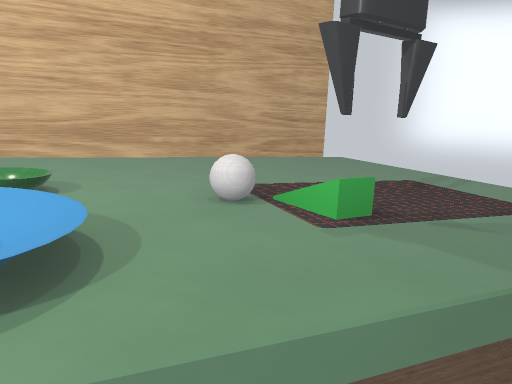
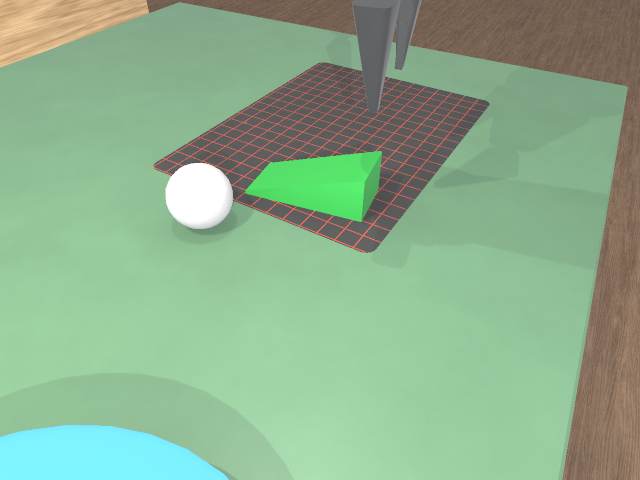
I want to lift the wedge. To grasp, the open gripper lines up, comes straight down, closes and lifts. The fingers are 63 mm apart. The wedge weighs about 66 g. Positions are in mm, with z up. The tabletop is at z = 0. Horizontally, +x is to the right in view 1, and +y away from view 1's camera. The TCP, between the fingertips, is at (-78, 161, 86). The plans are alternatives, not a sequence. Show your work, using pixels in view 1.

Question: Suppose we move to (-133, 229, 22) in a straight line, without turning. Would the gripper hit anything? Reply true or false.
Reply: Path of the gripper's tip: (375, 116) to (296, 177)
Height above the table: 86 mm to 22 mm
Nothing is in the way.
Answer: false

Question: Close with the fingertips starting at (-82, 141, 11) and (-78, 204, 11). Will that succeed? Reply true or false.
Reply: Open fingertips: (367, 208) and (355, 194)
Their height above the table: 11 mm
Way in: clear.
The fingers overlap it by 23 mm from their tips.
They only catch its edge, so the first finger pushes it aside.
Answer: false

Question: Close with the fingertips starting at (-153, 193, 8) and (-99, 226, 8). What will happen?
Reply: Open fingertips: (278, 196) and (329, 192)
Their height above the table: 8 mm
Way in: clear.
The fingers overlap it by 5 mm from their tips.
Width at the pads: 41 mm
Once gripped, the pads press on it head-on.
Weight: about 66 g
Center of mass: (329, 196), 33 mm horizontally from the middle of where it's gripped
The pads can hold that.
Answer: It's held firmly, and lifts cleanly.

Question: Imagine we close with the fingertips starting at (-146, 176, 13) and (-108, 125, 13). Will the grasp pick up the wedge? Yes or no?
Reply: Open fingertips: (288, 195) and (340, 209)
Their height above the table: 13 mm
Way in: clear.
Between the pads: nothing. They close 10 mm to the side of it.
Answer: No

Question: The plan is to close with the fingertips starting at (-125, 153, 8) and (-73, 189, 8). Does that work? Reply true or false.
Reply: Open fingertips: (314, 206) and (364, 201)
Their height above the table: 8 mm
Way in: clear.
The fingers overlap it by 21 mm from their tips.
Width at the pads: 41 mm
Once gripped, the pads press on it head-on.
Weight: about 66 g
Center of mass: (329, 196), 15 mm horizontally from the middle of where it's gripped
The pads can hold that.
Answer: true

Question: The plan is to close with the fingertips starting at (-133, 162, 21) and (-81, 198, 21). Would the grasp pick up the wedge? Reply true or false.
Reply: Open fingertips: (304, 189) and (354, 185)
Their height above the table: 21 mm
Way in: clear.
The fingers overlap it by 4 mm from their tips.
Width at the pads: 41 mm
Once gripped, the pads press on it head-on.
Weight: about 66 g
Center of mass: (329, 196), 3 mm horizontally from the middle of where it's gripped
The pads can hold that.
Answer: true
